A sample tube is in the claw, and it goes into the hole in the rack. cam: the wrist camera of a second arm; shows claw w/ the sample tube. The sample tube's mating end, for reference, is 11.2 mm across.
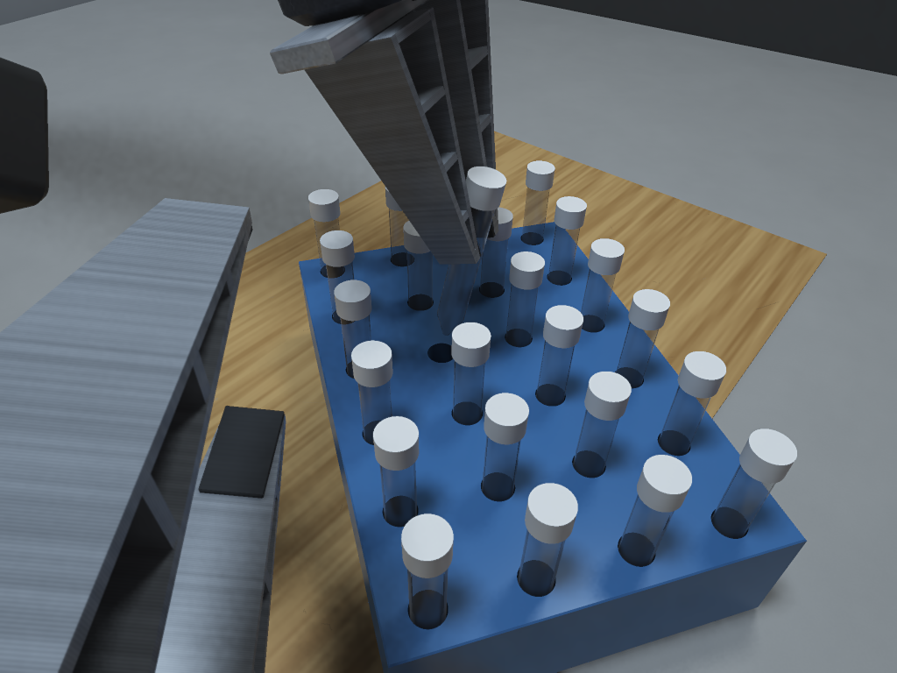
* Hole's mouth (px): (441,352)
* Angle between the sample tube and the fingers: 28°
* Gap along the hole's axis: 12 mm
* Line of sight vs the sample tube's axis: 47°
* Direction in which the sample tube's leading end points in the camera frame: [-0.19, 0.71, 0.68]
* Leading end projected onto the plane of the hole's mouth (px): (445,354)
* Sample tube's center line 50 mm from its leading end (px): (472,234)

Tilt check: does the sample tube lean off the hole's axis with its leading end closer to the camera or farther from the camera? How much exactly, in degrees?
Farther, 1°

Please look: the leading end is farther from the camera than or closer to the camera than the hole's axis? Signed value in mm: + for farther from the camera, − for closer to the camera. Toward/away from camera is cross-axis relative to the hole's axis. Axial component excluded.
-1
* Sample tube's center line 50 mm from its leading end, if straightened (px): (448,230)

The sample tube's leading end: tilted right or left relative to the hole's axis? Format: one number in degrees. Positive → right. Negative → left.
-10

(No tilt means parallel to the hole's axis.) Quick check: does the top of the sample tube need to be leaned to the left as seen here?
Yes.
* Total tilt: 10°
